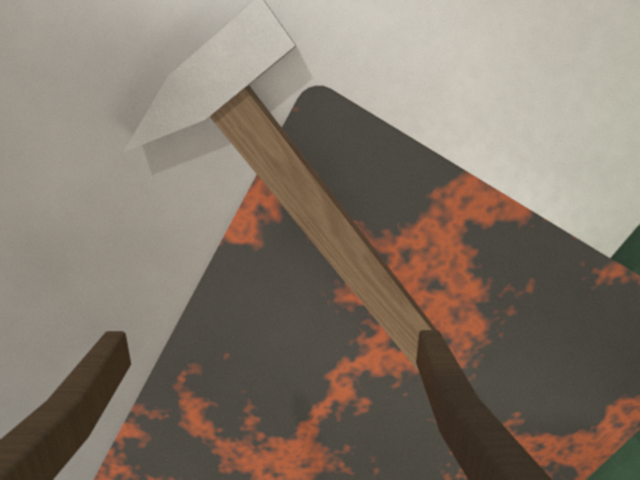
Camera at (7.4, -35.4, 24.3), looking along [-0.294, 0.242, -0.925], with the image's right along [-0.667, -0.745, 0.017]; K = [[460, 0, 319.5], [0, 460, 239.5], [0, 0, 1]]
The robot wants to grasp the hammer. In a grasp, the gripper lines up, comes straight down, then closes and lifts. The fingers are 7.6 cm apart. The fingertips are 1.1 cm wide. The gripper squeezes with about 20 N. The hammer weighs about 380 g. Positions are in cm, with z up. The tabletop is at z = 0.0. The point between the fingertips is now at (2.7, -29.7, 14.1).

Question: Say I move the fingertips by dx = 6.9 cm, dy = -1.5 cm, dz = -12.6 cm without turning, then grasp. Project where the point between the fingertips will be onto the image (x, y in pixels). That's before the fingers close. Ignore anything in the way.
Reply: (213, 76)

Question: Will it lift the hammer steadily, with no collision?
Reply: Yes.
